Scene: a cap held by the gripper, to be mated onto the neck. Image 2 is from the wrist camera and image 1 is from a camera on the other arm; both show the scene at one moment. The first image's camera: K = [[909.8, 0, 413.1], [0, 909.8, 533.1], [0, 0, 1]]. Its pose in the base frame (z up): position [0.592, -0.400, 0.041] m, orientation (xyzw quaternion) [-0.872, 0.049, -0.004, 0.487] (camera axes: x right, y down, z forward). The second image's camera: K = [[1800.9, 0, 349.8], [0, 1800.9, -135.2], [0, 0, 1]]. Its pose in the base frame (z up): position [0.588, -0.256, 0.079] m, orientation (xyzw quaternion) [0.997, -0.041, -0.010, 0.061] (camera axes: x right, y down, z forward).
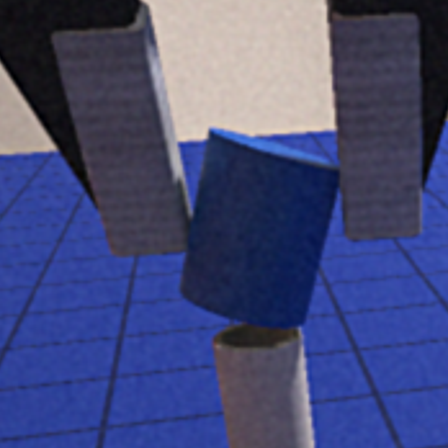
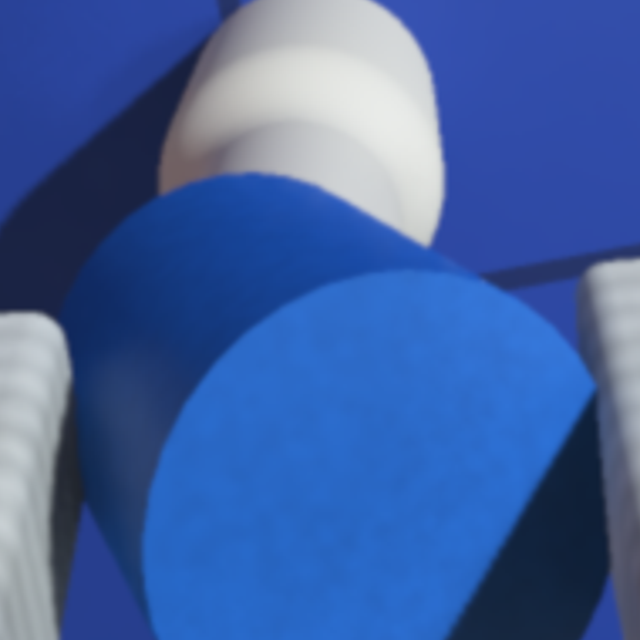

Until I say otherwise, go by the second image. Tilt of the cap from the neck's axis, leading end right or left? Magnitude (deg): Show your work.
Leading end at (239, 363)
10 mm back along its center line: (308, 435)
If it were straight, that would be at (218, 471)
The difference has a component of 83.0 px right
At about 27.24 px/mm, that's 83.0 / 27.24 = 3.0 mm
Its back end leans asin(3.0 / 10) = 17° that way, so its leading end points left
=> Left, 17°
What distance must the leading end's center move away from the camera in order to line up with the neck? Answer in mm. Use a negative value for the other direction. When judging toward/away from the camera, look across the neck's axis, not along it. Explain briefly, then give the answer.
The second image: leading end at (239, 363), neck at (277, 349)
The first image: leading end at (242, 306), neck at (256, 334)
Let g be the gap along the axis, d the offset away from the second image's camera, and s the offset to the right in the second image
s ≈ -1.5 mm
In the second image it looks 0.8 mm out along the axis: 0.38 g + 0.93 d + 0.02 s = 0.8
In the first image it looks 3.6 mm out along the axis: 0.95 g - 0.3 d - 0.11 s = 3.6
Solving: g = 3.5 mm, d = -0.5 mm
=> 0.5
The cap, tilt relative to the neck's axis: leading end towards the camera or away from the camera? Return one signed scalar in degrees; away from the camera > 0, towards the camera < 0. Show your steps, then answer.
Leading end at (239, 363)
10 mm back along its center line: (308, 435)
If it were straight, that would be at (218, 471)
The difference has a component of 42.7 px towards the camera
At about 25.93 px/mm, that's 42.7 / 25.93 = 1.6 mm
Its back end leans asin(1.6 / 10) = 9° that way, so its leading end points away from the camera
=> 9
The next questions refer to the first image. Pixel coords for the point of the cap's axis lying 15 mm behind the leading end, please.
(269, 185)
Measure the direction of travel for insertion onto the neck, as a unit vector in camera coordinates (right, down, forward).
[0.04, 0.85, 0.53]
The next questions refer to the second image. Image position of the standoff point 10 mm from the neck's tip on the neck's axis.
(263, 450)
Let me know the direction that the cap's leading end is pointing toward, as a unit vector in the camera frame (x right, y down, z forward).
[-0.31, 0.00, 0.95]
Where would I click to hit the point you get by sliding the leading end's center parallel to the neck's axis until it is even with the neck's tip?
(245, 332)
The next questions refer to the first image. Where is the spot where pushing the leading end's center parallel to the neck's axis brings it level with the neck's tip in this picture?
(246, 333)
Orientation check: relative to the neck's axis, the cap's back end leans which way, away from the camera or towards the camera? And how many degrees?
Away, 3°
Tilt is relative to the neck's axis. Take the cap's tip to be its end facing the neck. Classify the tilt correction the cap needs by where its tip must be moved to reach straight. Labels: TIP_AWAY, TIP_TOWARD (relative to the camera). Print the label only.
TIP_AWAY
